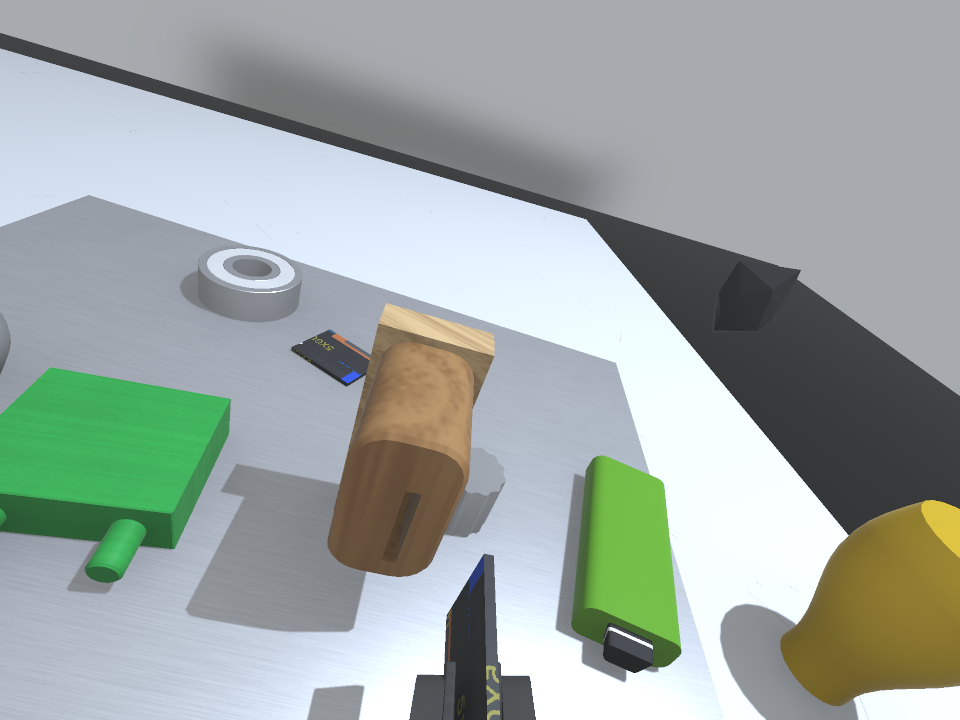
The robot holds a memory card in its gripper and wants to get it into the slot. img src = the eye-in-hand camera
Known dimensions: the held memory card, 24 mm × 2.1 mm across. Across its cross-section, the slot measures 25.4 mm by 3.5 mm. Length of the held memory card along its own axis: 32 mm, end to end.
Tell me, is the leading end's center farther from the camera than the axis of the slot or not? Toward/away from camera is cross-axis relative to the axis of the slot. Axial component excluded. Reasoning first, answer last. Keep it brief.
Leading end at [468, 586], slot at [400, 529]
Gap along the axis ≈ 11.4 mm
Pushed straight in, it lands at [470, 539]
Its miss has a component of 4.3 px farther from the camera
Scale that way ≈ 2.78 px/mm
Offset = 4.3 / 2.78 = 1.5 mm
Answer: yes
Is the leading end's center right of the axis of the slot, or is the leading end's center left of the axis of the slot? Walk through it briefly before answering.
Leading end at [468, 586], slot at [400, 529]
Gap along the axis ≈ 11.4 mm
Pushed straight in, it lands at [470, 539]
Its miss has a component of 70.9 px right
Scale that way ≈ 4.41 px/mm
Offset = 70.9 / 4.41 = 16.1 mm
Answer: right
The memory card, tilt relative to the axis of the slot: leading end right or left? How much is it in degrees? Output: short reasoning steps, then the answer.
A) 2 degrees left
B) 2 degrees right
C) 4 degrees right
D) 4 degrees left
Leading end at [468, 586]
20 mm back along its center line: [467, 693]
If it were straight, that would be at [464, 693]
The difference has a component of 3.3 px right
At about 5.67 px/mm, that's 3.3 / 5.67 = 0.6 mm
Its back end leans asin(0.6 / 20) = 2° that way, so its leading end points left
Answer: A
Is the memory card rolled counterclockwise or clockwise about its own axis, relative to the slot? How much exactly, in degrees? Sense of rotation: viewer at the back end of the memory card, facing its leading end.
clockwise, 2 degrees
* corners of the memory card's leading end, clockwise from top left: [483, 552], [493, 554], [455, 616], [446, 614]
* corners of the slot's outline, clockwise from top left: [405, 491], [421, 494], [395, 562], [381, 559]
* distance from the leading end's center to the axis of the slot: 16.1 mm
